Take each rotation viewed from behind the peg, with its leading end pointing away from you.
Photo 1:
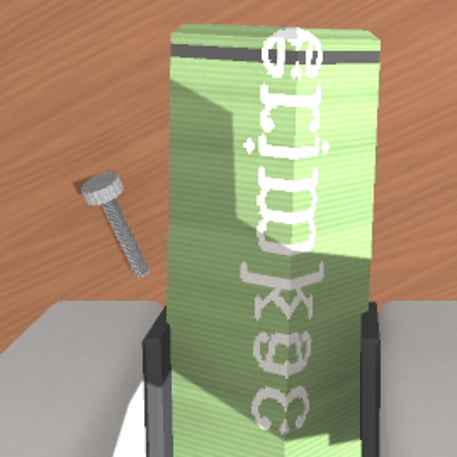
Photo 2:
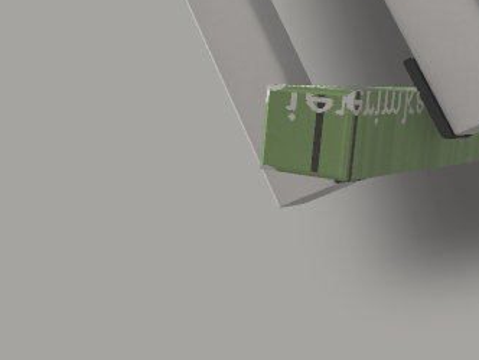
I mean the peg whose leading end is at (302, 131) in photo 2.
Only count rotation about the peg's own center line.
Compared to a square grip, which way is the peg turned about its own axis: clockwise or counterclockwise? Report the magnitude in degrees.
Counterclockwise, 31°
